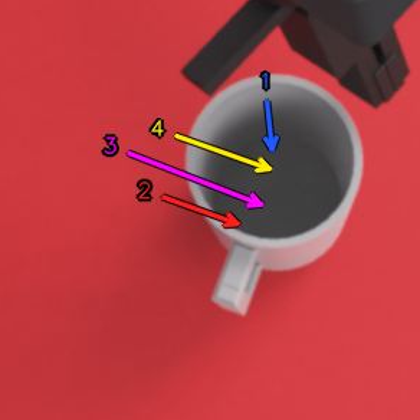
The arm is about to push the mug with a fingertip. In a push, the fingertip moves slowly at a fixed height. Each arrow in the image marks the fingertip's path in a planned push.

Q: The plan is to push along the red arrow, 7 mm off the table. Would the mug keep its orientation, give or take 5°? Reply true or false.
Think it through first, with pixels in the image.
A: The push goes from [163, 197] to [237, 223].
In the image, it goes mostly right.
The center of mass is at [272, 196]. Projected to the push's height, it's at [273, 208].
The push's line passes below the center of mass.
Pushing right, below the center of mass, turns it counterclockwise.
Answer: false
